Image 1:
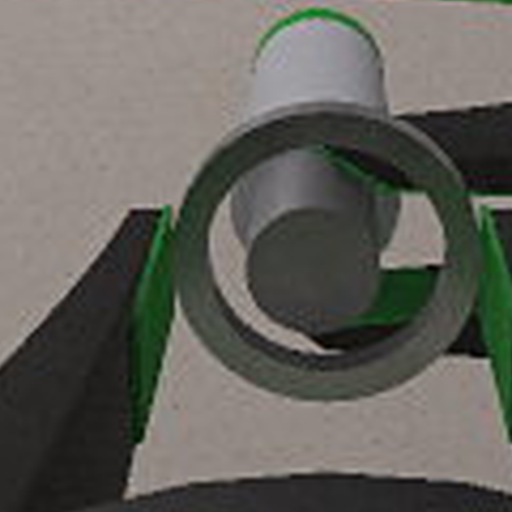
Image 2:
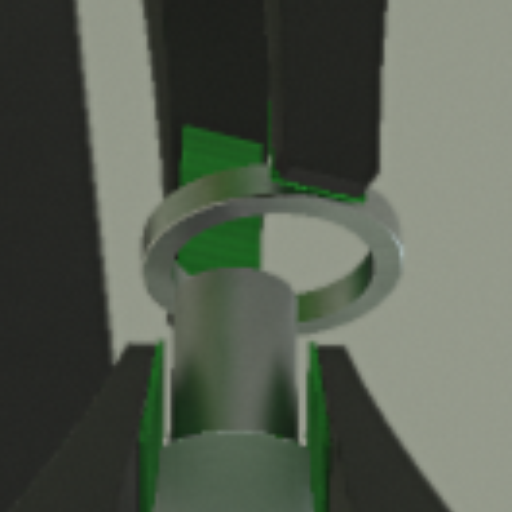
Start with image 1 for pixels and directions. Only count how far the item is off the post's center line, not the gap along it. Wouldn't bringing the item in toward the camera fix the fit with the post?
No

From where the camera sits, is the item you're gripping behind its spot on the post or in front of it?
In front

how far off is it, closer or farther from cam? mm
closer, 5.1 mm

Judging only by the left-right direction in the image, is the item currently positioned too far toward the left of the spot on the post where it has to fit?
No

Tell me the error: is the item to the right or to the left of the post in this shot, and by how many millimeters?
To the right, 1.7 millimeters
